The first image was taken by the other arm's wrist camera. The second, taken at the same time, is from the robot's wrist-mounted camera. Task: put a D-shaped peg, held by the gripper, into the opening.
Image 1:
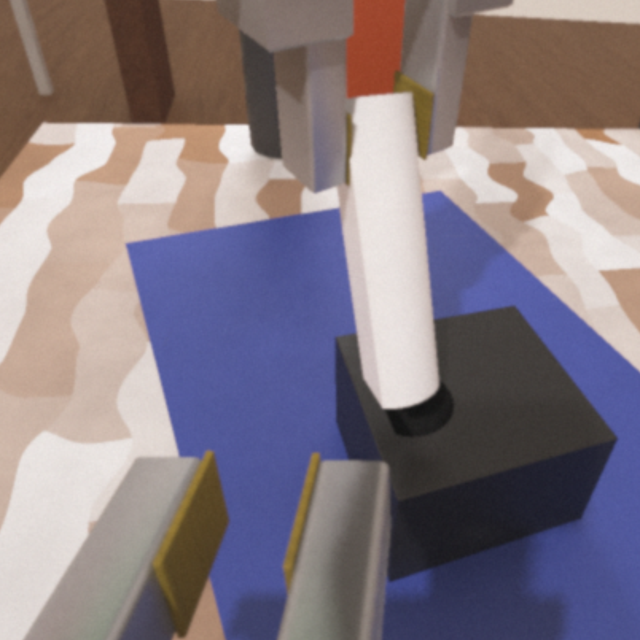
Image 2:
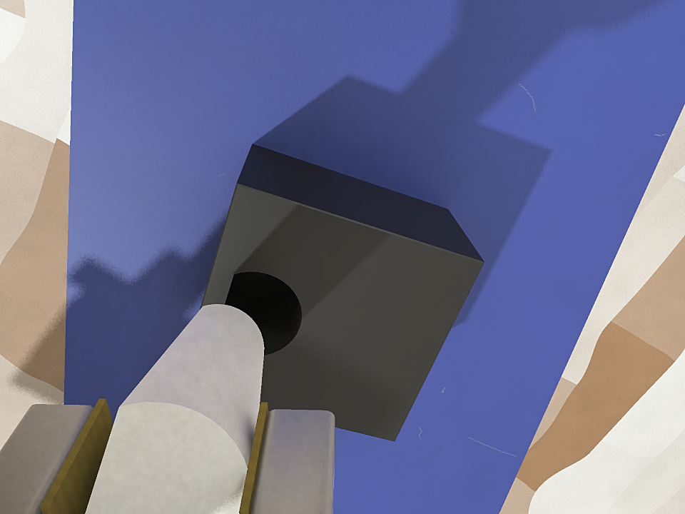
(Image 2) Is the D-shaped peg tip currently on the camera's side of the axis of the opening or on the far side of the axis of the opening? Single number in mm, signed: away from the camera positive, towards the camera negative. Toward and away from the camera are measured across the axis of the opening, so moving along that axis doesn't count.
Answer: 5
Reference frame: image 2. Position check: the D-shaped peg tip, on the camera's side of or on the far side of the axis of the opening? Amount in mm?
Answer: 5 mm to the far side
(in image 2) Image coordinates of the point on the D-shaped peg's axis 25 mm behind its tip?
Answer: (207, 371)
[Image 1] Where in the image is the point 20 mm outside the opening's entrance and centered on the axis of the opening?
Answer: (414, 364)
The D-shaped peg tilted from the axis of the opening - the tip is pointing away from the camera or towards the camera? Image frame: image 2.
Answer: away
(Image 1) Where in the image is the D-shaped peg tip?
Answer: (396, 386)
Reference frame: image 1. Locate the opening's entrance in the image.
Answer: (410, 401)
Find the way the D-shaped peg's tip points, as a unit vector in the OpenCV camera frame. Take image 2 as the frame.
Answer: [-0.12, -0.07, 0.99]
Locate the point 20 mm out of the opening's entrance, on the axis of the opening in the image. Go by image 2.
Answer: (247, 347)
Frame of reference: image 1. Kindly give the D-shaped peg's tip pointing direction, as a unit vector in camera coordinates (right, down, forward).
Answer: [0.09, 0.93, 0.34]
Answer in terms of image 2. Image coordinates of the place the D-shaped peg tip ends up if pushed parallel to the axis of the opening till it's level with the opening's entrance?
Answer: (224, 322)
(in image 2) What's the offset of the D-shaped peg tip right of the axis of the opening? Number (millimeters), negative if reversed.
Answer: -9
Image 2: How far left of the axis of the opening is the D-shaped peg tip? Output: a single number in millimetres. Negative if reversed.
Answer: 9
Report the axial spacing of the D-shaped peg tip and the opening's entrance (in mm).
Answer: 17
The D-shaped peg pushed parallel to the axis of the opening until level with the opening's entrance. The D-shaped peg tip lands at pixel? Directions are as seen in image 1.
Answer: (393, 418)
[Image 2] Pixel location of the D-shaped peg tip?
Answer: (217, 350)
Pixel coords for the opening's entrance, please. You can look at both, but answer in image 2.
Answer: (253, 315)
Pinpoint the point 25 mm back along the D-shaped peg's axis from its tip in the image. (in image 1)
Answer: (388, 320)
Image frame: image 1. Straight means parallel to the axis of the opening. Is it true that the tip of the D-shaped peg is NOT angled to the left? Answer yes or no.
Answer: yes
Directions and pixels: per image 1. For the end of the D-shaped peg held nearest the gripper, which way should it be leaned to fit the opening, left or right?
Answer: right
